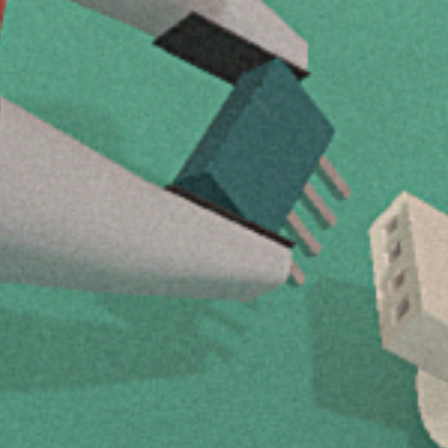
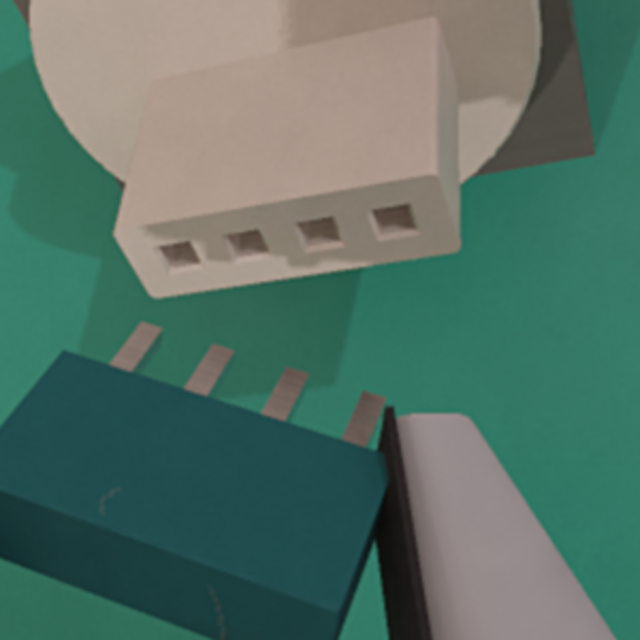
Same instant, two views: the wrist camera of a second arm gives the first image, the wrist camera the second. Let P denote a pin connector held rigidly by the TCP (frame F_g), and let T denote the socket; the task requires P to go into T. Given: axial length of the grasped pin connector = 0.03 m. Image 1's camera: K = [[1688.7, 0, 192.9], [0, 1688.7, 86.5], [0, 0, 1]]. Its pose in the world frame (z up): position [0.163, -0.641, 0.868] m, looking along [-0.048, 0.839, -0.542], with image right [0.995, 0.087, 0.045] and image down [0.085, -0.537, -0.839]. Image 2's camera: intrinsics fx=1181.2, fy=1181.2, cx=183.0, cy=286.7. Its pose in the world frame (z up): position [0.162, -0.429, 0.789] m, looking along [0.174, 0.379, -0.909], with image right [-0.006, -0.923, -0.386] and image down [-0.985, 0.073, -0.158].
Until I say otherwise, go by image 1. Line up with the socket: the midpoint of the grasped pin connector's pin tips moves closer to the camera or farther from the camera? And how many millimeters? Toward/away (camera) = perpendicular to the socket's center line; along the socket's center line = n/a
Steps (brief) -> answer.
Image 1: leading end at (322, 238), socket at (394, 266)
Image 2: leading end at (259, 367), socket at (283, 240)
Let g be the gap along the axis, d the offset away from image 1's camera, and s the offset downward in image 1
s ≈ 2.0 mm
In image 1 it looks 14.2 mm out along the axis: 0.9 g + 0.44 d = 14.2
In image 2 it looks -0.9 mm across the axis (right is positive): -0.6 d + 0.8 s = -0.9
Solving: g = 13.7 mm, d = 4.2 mm
Answer: 4.2 mm closer
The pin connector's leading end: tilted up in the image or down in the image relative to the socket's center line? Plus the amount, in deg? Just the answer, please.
20° down
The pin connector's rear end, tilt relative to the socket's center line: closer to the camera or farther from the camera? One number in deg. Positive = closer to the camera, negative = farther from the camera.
3
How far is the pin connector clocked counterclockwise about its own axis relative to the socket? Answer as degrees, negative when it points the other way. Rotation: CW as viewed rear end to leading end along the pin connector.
-22
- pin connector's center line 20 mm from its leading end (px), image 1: (260, 159)
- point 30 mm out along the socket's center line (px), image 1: (263, 193)
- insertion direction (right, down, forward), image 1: [0.83, 0.48, 0.29]
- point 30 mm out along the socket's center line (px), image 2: (254, 482)
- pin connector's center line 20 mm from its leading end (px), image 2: (186, 494)
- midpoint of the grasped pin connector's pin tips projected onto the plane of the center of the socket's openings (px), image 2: (271, 268)
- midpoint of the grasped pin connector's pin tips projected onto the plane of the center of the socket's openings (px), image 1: (380, 271)
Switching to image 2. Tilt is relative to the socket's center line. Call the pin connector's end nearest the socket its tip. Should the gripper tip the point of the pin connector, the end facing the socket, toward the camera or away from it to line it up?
Toward the camera
